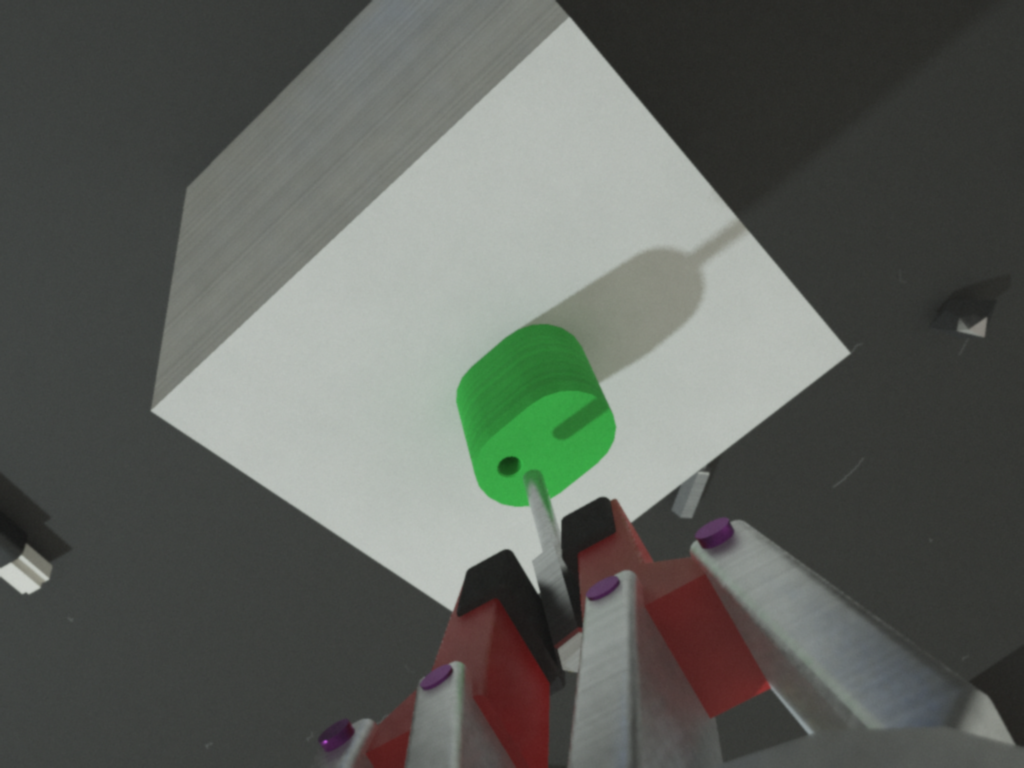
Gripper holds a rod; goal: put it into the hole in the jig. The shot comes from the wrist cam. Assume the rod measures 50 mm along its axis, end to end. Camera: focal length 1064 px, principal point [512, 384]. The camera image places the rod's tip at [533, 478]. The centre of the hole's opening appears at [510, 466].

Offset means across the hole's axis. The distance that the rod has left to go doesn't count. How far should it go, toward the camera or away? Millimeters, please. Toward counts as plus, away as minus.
-2 mm

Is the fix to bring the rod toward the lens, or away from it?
Away from the lens, 2 mm.

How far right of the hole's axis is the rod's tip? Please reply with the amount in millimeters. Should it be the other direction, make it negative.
+4

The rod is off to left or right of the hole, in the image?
Right

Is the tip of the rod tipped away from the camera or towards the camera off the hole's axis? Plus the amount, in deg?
Away, 7 deg

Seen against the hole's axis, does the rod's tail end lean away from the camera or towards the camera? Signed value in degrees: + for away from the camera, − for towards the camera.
-7

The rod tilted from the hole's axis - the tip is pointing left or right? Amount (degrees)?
Right, 1 deg

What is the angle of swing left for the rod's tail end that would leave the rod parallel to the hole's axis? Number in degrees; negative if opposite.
-1
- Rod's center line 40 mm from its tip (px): [571, 610]
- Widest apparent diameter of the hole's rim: 24 px
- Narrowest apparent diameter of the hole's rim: 18 px
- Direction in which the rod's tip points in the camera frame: [-0.14, -0.45, 0.88]
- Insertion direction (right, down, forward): [-0.19, -0.54, 0.82]
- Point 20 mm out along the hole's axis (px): [530, 532]
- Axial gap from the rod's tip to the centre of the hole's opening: 8 mm
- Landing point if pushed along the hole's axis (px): [525, 454]
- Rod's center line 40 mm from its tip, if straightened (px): [582, 629]
